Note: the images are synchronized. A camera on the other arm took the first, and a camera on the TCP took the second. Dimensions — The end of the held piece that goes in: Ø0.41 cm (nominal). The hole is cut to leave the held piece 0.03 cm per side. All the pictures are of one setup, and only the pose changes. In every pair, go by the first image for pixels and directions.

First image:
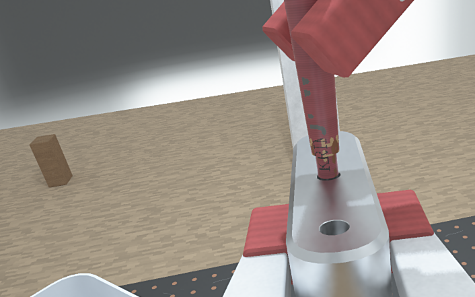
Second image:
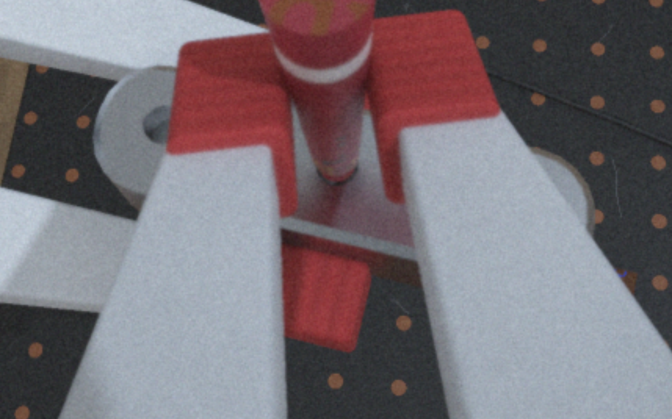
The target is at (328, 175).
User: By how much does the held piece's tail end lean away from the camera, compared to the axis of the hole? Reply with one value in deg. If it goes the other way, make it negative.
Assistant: 0.1

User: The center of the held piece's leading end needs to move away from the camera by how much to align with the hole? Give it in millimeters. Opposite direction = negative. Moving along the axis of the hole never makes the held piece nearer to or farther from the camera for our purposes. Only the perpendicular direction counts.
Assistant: 0.0

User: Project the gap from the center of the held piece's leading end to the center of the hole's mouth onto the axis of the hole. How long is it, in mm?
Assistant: 0.2 mm

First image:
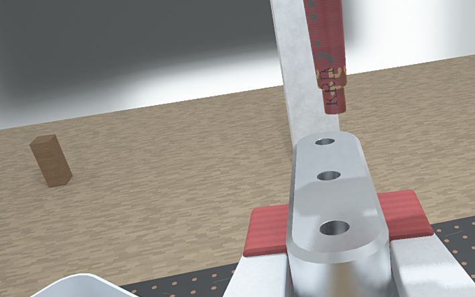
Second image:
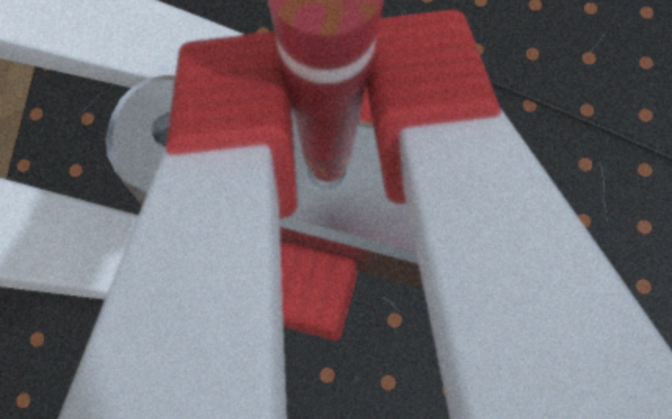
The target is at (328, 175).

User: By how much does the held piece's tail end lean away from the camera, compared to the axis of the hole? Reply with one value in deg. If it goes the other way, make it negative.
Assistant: 1.7

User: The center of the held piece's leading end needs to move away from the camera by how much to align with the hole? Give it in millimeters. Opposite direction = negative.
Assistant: -1.3

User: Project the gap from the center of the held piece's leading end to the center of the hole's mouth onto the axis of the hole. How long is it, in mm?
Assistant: 12.0 mm

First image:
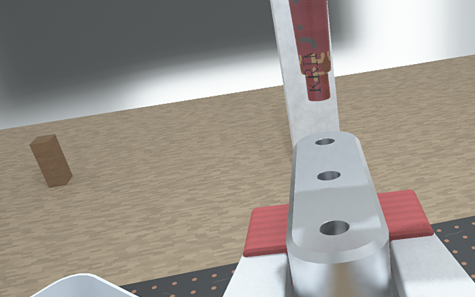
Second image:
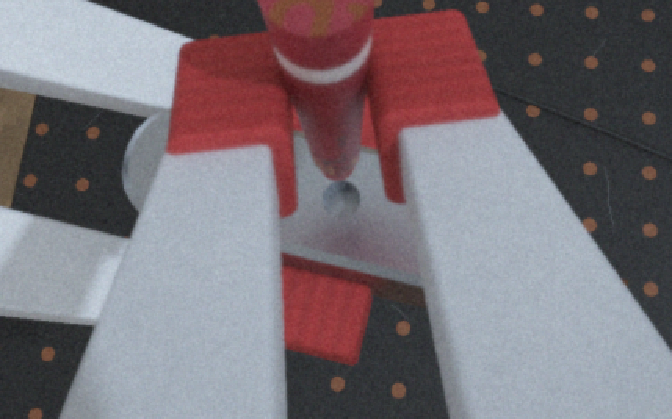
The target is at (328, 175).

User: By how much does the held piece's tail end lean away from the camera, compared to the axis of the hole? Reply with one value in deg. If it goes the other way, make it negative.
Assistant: 0.0

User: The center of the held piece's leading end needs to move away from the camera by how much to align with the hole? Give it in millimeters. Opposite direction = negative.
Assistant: 0.0

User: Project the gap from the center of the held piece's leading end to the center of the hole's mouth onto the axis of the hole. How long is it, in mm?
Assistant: 15.2 mm

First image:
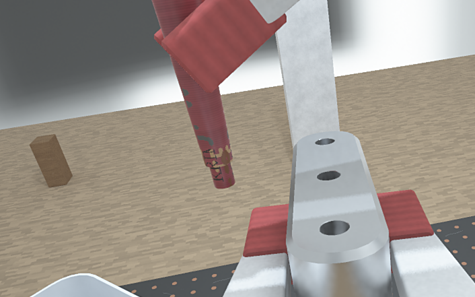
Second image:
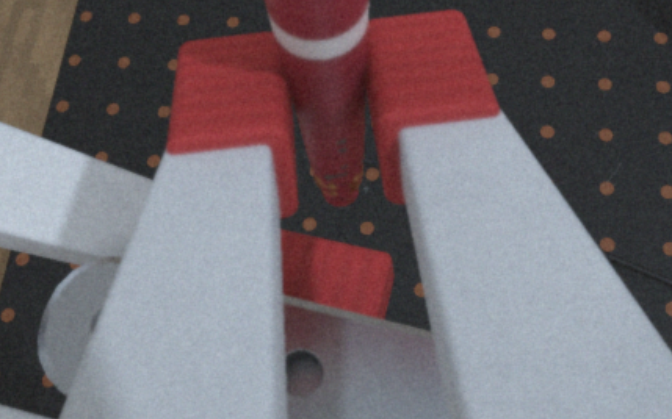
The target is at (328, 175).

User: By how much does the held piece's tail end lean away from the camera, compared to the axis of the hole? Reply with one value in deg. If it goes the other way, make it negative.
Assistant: -0.4

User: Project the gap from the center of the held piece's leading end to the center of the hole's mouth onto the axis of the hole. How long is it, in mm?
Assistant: 1.0 mm

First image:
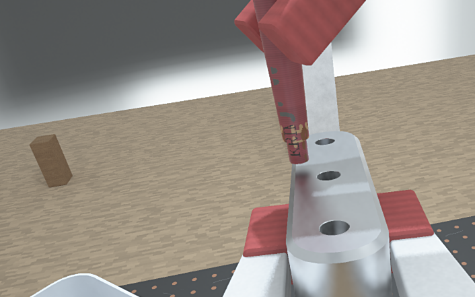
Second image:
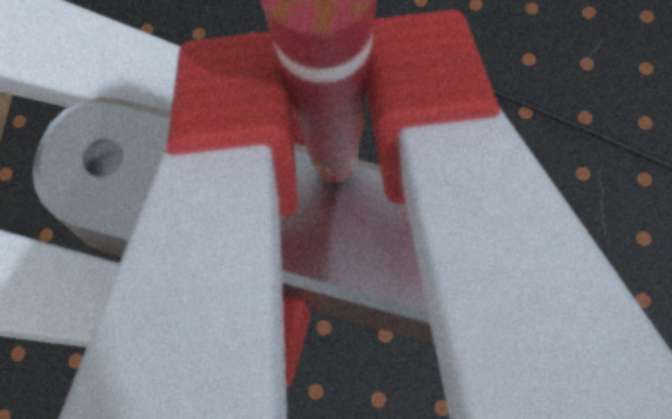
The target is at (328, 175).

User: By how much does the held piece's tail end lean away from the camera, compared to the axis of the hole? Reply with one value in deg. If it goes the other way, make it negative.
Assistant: 0.4

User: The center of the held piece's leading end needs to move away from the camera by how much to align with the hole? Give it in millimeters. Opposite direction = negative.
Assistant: -6.0

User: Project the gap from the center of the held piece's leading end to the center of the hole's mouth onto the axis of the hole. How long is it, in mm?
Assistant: 1.6 mm
